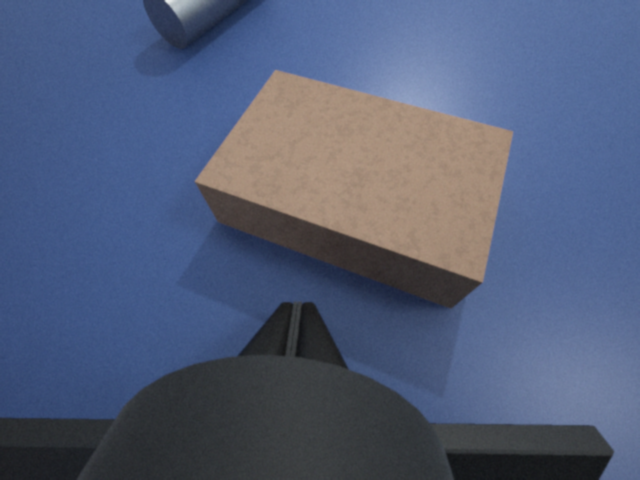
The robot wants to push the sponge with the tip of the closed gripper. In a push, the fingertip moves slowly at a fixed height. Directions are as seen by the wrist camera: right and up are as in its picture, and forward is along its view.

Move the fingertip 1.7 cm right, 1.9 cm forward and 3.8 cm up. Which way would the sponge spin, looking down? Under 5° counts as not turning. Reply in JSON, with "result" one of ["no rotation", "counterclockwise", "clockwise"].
{"result": "no rotation"}

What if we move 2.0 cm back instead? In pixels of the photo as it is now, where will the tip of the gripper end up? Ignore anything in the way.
[293, 333]

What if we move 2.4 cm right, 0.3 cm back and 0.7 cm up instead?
[369, 298]

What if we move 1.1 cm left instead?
[267, 316]
